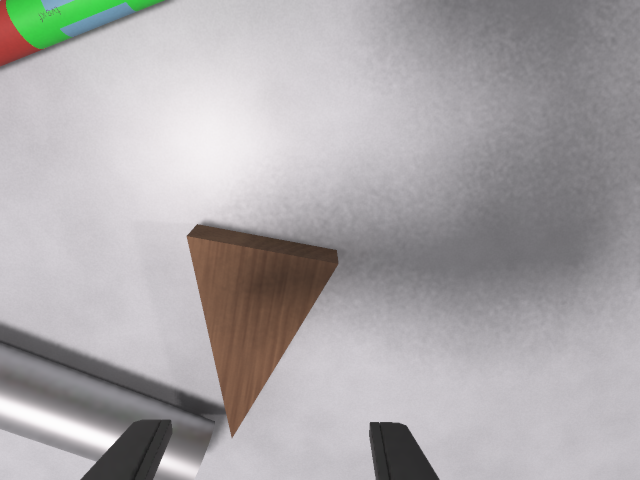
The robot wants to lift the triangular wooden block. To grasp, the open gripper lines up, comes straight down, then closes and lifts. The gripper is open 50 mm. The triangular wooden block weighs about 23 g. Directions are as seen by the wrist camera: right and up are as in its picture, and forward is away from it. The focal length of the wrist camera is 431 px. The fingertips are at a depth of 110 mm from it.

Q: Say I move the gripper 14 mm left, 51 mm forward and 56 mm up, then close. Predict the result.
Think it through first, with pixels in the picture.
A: Open fingertips: (181, 216) and (315, 218)
Their height above the table: 9 mm
Way in: clear.
Between the pads: nothing. They close 4 mm to the side of it.
Answer: The fingers miss it, and close on air.
